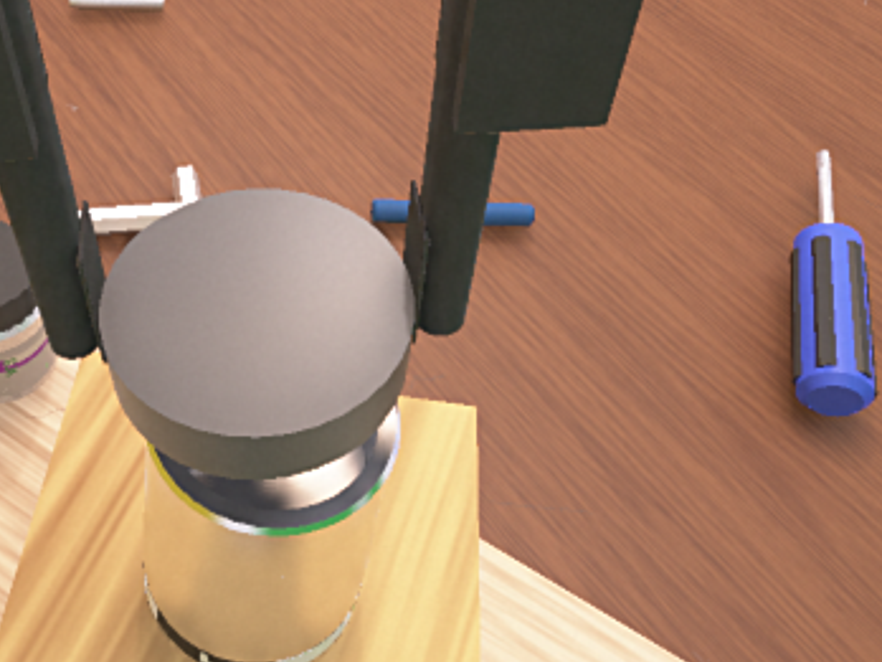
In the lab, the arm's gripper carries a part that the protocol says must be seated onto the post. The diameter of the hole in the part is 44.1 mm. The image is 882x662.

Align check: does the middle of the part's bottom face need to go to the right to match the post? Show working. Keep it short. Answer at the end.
Leading end at [259, 346], post at [273, 410]
Gap along the axis ≈ 15.3 mm
Pushed straight on, it lands at [254, 398]
Its miss has a component of 20.7 px to the left
Scale that way ≈ 5.94 px/mm
Offset = 20.7 / 5.94 = 3.5 mm
So: yes

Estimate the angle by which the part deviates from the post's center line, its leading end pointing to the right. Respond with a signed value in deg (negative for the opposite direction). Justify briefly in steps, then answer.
Leading end at [259, 346]
10 mm back along its center line: [257, 307]
If it were straight, that would be at [263, 308]
The difference has a component of 6.5 px to the left
At about 6.69 px/mm, that's 6.5 / 6.69 = 1.0 mm
Its top leans asin(1.0 / 10) = 6° that way, so its leading end points to the right
So: 6

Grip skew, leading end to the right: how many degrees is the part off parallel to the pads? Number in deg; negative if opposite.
0

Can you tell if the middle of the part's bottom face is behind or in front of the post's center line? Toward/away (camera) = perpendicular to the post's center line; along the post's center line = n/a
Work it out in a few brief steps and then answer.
Leading end at [259, 346], post at [273, 410]
Gap along the axis ≈ 15.3 mm
Pushed straight on, it lands at [254, 398]
Its miss has a component of 9.6 px away from the viewer
Scale that way ≈ 5.16 px/mm
Offset = 9.6 / 5.16 = 1.9 mm
So: behind

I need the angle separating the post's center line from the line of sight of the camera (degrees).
31

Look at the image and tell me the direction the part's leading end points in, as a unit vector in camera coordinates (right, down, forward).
[0.02, 0.68, 0.73]

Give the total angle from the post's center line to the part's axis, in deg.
6
